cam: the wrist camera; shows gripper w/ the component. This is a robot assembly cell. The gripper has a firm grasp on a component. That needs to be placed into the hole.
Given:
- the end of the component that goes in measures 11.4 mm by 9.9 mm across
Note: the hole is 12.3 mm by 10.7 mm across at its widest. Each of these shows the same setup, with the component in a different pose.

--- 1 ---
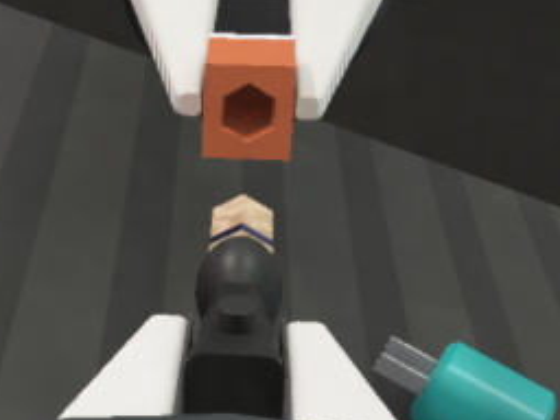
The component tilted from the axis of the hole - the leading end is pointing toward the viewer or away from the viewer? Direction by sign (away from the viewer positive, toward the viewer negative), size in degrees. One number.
0.0
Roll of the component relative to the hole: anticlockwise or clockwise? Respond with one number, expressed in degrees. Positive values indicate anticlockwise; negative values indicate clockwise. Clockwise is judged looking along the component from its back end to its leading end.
0.0
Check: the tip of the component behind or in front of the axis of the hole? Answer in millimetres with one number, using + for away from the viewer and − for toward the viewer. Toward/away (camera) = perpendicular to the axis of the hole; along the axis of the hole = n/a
0
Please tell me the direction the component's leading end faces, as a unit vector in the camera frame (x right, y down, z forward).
[0.11, -0.49, 0.87]

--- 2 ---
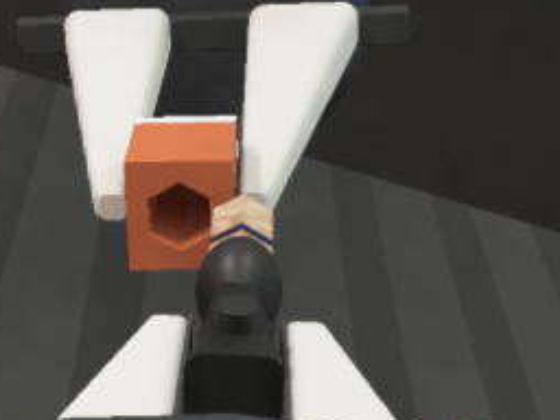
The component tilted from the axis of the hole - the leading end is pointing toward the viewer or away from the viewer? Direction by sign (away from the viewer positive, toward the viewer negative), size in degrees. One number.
0.0
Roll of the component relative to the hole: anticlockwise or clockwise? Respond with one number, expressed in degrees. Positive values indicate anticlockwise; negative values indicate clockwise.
-3.3
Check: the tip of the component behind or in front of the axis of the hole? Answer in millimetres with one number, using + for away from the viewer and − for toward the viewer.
-2
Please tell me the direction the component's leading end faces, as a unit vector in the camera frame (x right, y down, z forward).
[0.11, -0.49, 0.87]

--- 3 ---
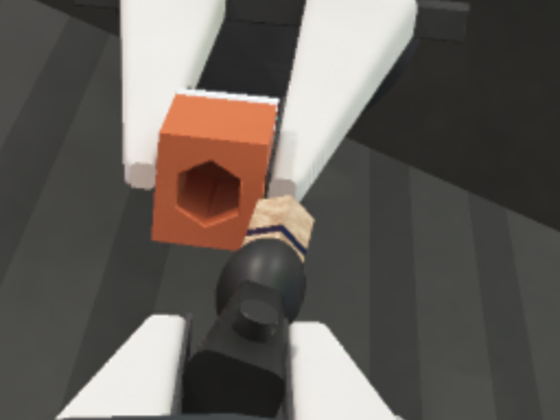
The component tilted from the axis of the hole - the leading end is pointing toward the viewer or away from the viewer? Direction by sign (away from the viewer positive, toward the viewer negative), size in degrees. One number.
-0.1
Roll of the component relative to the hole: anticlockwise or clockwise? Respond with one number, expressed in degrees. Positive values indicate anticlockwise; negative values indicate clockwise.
-12.1
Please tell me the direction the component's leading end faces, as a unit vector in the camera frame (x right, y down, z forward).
[0.24, -0.49, 0.84]

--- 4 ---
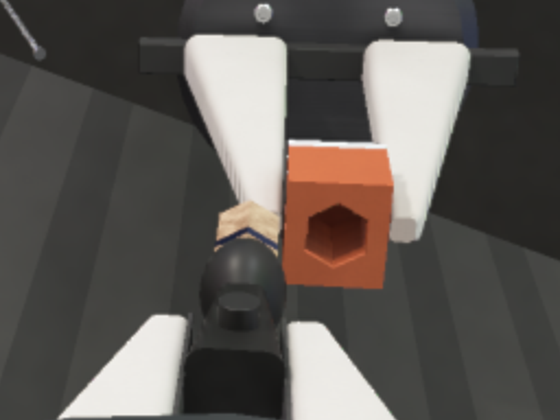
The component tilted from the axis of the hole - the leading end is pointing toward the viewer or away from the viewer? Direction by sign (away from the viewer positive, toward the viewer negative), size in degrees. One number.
0.0
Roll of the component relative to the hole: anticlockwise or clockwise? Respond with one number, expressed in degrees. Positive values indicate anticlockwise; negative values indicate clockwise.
0.0
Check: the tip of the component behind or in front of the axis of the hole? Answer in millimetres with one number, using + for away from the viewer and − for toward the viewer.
-8
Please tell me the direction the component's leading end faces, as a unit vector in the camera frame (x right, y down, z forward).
[0.13, -0.47, 0.87]

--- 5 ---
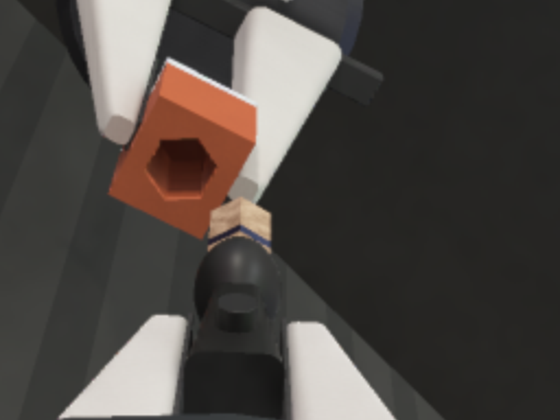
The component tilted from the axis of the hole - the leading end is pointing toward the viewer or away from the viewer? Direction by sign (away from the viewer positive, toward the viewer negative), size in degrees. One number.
0.0
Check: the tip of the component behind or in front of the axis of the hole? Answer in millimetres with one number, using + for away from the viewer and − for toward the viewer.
6
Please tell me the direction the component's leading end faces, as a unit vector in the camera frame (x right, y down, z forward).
[0.11, -0.48, 0.87]

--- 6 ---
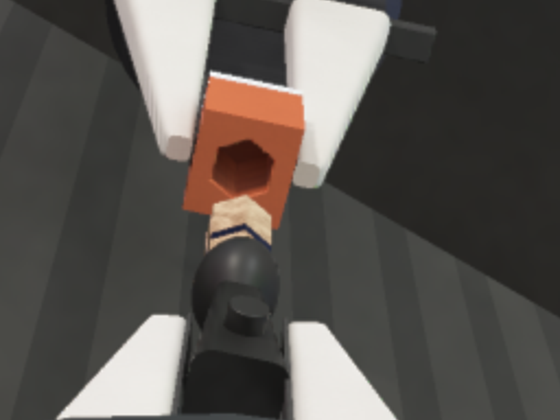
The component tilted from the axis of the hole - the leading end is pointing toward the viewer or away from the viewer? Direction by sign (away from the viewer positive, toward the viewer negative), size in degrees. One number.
0.0
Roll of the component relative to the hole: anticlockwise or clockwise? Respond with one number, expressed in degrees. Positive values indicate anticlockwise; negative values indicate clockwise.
0.0
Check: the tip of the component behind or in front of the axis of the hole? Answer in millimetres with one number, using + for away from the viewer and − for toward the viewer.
0
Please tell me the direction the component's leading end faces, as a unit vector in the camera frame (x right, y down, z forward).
[0.11, -0.49, 0.87]

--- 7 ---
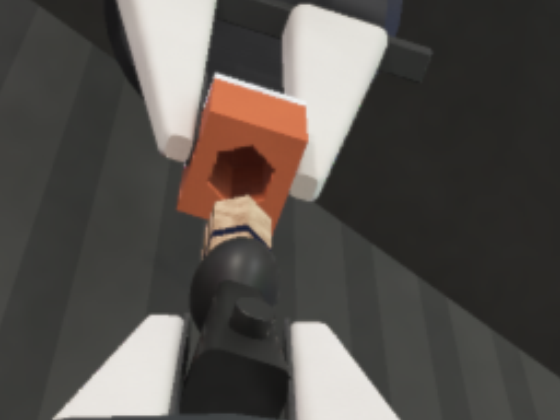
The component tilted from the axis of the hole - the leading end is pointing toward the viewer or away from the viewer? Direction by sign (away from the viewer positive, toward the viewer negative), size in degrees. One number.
0.0
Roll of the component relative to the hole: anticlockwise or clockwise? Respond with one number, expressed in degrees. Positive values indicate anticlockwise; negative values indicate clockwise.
0.0
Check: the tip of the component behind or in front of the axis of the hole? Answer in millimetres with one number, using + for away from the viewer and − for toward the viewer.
0
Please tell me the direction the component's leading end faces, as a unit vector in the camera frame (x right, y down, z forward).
[0.11, -0.49, 0.86]
